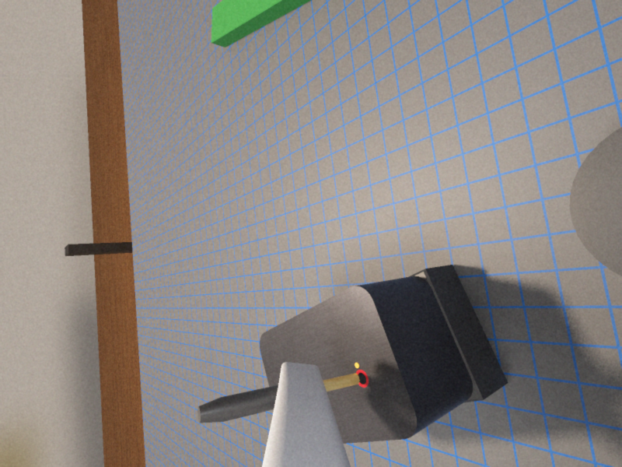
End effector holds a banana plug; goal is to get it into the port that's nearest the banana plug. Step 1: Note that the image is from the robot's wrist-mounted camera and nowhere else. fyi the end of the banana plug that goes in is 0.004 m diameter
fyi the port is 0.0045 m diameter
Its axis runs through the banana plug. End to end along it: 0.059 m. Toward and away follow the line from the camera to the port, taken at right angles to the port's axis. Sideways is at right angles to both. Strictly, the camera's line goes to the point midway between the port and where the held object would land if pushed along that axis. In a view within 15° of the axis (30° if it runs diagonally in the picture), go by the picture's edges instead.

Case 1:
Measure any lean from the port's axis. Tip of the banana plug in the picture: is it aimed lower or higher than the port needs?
lower
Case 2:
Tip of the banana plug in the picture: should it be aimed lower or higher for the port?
higher
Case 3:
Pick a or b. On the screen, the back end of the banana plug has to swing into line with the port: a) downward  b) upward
a
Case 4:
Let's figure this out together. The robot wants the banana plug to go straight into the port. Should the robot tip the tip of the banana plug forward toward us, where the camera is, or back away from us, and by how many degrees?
Back away from us, 10 degrees.
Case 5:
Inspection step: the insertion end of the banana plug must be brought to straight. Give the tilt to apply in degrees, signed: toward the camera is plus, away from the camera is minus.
-10°
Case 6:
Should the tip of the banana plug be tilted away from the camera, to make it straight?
Yes
